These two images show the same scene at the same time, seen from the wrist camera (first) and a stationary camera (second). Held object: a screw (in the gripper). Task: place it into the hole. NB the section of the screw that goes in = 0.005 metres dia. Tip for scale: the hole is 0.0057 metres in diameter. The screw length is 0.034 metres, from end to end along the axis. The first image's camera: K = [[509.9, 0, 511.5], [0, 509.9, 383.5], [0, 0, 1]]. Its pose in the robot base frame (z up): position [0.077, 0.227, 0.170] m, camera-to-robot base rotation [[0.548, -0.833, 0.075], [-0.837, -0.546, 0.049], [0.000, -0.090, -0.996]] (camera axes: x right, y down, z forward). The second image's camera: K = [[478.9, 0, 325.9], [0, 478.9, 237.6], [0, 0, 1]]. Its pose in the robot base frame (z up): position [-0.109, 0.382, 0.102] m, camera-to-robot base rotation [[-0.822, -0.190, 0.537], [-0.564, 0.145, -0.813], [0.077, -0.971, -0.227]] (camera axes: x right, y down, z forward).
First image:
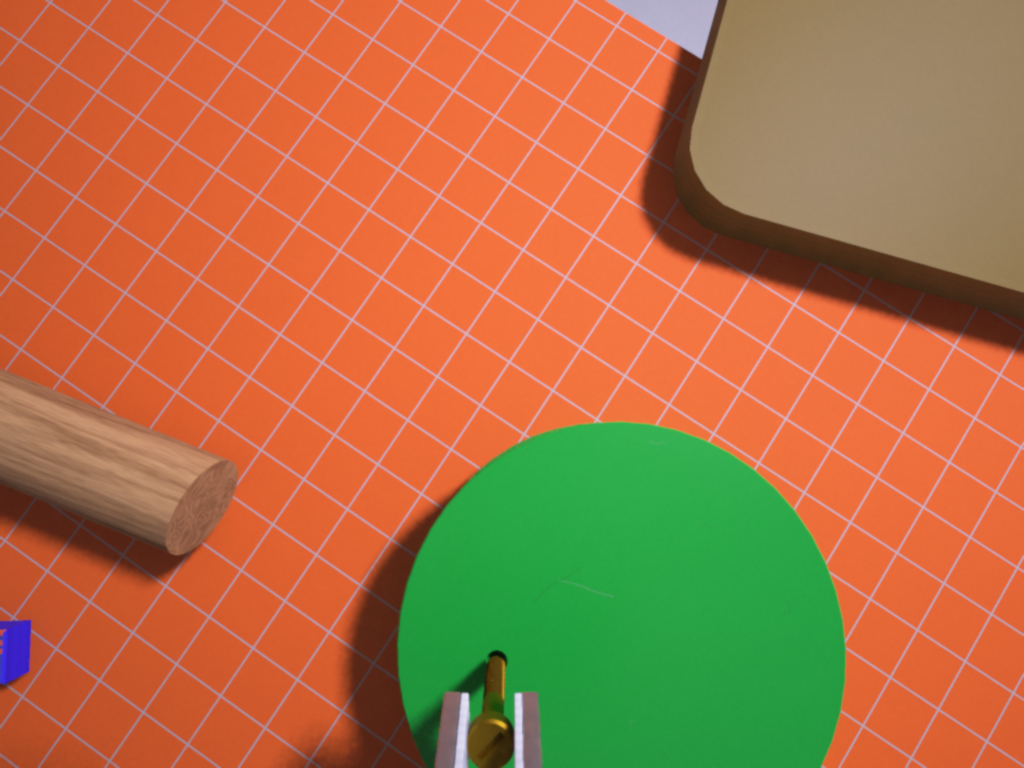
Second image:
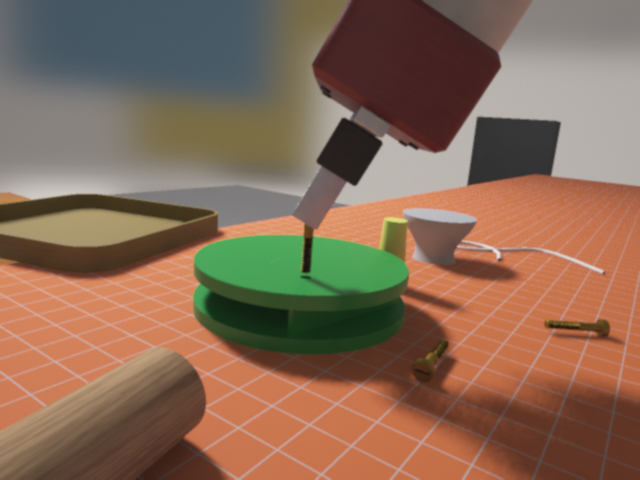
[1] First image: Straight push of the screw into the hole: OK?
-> Yes. It's lined up and straight, so push it straight in.
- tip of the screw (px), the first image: x=495, y=665
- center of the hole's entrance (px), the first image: x=496, y=661
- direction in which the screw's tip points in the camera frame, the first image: [0.00, 0.09, 1.00]
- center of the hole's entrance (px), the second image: x=305, y=277
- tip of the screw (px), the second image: x=305, y=272
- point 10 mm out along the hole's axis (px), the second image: x=307, y=257
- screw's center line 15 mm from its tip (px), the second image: x=307, y=242
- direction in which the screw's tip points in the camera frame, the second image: [-0.08, 0.97, 0.23]
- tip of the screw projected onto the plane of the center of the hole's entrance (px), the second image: x=305, y=277
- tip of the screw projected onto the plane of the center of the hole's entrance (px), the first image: x=496, y=661
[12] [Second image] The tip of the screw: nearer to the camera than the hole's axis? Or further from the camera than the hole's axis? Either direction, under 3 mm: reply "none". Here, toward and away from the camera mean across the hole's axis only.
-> none
